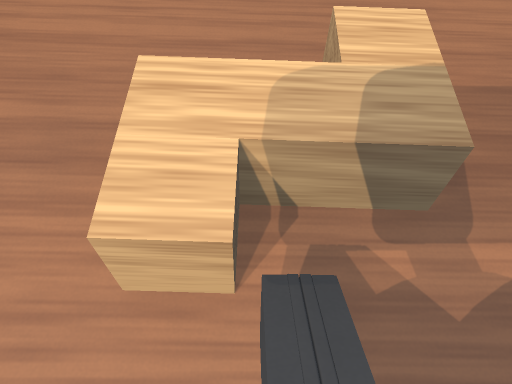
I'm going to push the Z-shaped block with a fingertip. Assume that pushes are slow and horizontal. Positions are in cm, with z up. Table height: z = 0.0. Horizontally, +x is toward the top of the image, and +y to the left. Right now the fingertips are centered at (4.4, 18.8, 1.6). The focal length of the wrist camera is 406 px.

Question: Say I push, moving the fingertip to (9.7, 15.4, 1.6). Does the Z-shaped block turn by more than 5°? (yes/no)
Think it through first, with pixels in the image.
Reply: The push goes from (296, 303) to (413, 113).
In the image, it goes mostly up.
The center of mass is at (288, 135). Projected to the push's height, it's at (289, 129).
The push's line passes right of the center of mass.
Pushing up, right of the center of mass, turns it counterclockwise.
Answer: yes
